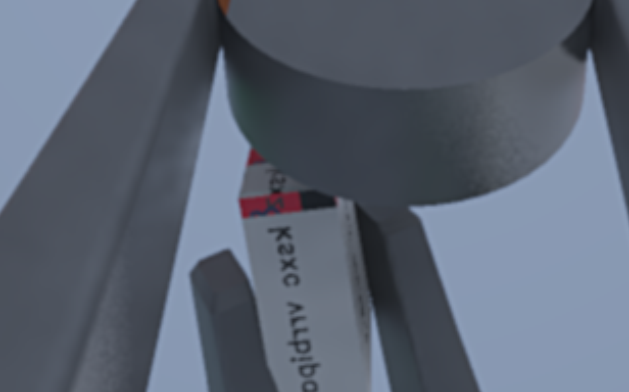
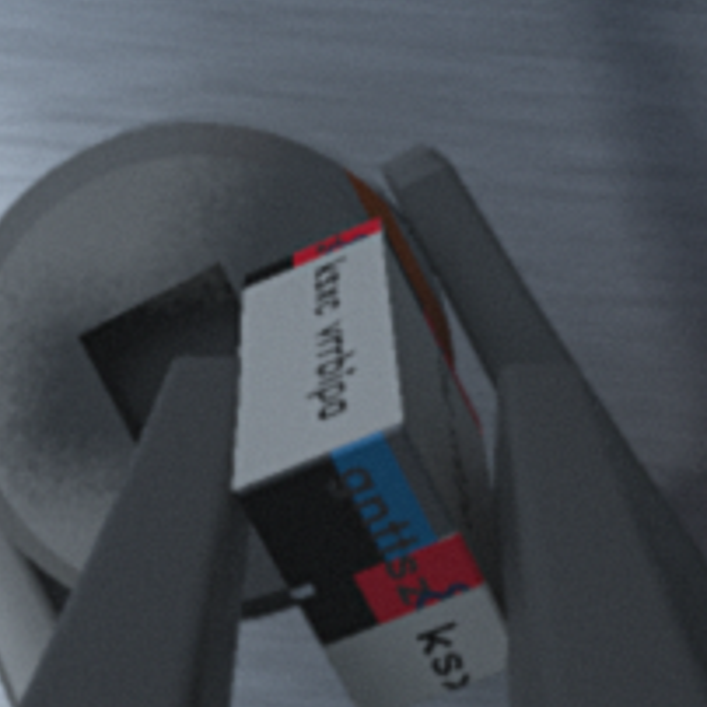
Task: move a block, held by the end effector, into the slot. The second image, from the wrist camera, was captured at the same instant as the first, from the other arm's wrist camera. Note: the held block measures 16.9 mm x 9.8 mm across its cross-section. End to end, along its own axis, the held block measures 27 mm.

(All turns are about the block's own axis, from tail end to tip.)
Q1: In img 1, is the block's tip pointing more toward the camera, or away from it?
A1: Toward
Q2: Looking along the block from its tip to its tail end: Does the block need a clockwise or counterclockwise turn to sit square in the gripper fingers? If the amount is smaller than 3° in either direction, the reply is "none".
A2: Counterclockwise
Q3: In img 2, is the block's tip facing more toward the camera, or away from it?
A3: Away
